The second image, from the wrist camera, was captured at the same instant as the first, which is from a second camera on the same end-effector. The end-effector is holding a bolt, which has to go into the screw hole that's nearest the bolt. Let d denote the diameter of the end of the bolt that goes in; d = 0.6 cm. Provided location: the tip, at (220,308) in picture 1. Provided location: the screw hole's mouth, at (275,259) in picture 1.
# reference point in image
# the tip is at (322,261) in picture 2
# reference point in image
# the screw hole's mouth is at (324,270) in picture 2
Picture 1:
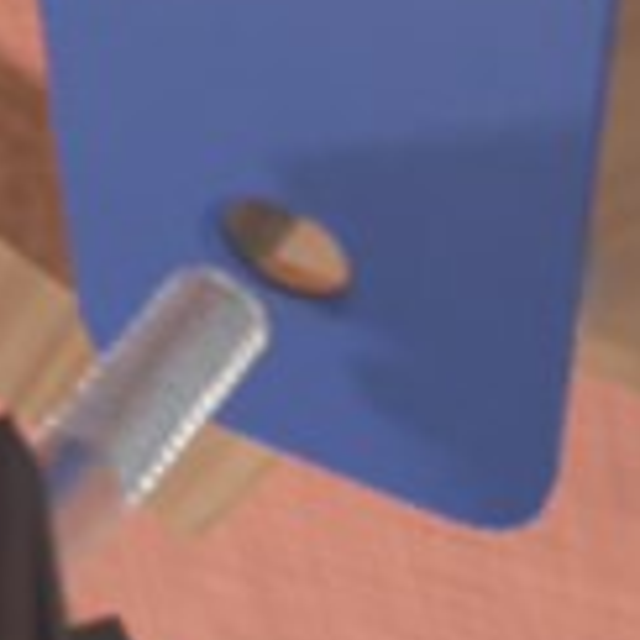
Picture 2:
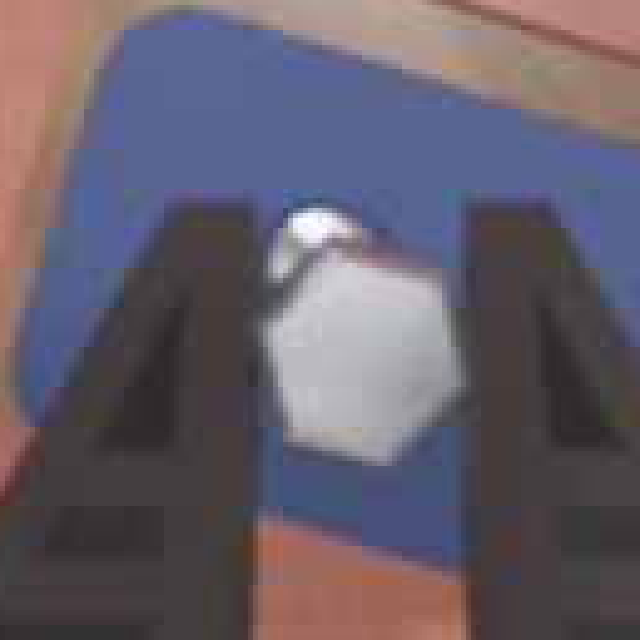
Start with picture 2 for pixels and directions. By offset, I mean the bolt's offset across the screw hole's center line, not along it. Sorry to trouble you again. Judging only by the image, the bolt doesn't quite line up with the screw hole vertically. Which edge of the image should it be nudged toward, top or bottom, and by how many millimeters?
Bottom, 1 mm
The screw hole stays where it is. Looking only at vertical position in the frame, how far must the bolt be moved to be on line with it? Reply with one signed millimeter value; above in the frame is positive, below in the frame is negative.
-1 mm
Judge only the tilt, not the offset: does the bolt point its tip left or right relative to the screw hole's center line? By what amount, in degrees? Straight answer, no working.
5° left
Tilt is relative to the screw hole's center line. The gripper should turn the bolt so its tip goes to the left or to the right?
So the tip goes to the right.
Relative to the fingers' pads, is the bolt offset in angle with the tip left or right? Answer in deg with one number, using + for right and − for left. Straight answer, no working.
-5
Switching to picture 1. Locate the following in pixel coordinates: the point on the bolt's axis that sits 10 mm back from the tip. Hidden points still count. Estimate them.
(114,435)
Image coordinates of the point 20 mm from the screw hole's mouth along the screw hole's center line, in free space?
(77,546)
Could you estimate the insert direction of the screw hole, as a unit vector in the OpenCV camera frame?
[0.54, -0.69, 0.49]
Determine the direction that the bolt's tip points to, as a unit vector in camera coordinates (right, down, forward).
[0.58, -0.62, 0.53]
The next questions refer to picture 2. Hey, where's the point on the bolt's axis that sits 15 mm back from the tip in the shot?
(343,308)
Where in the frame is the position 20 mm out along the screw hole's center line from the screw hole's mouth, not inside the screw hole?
(317,340)
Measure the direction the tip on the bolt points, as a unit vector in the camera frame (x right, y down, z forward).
[-0.09, -0.05, 0.99]
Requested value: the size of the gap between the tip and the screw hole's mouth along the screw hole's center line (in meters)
0.004
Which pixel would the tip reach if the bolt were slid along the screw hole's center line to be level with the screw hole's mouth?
(323,250)
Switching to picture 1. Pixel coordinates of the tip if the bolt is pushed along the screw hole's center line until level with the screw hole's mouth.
(255,257)
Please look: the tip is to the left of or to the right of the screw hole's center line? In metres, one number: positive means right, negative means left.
-0.001
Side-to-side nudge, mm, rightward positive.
1 mm
